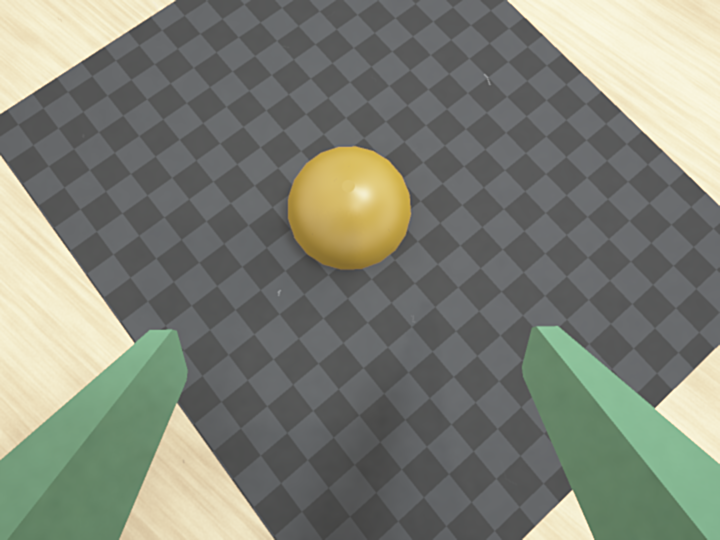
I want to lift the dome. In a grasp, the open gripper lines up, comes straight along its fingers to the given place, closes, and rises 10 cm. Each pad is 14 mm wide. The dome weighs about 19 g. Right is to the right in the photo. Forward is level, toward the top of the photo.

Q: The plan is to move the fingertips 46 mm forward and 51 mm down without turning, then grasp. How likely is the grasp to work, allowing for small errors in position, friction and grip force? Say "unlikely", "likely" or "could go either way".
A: could go either way

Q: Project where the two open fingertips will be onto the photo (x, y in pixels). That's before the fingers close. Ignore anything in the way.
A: (251, 226) and (461, 224)

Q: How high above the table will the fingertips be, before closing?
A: 11 mm
